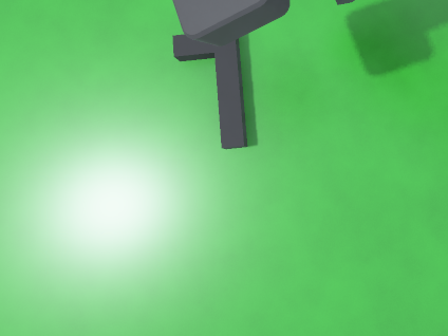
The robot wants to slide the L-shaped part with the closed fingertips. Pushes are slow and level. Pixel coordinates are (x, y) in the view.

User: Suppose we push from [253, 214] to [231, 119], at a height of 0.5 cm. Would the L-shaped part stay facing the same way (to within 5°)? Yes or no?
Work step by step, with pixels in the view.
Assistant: In the view, it goes mostly up.
The center of mass is at [221, 78].
The push's line passes through the center of mass.
Pushing up, through the center of mass, slides it with almost no turn.
Answer: Yes
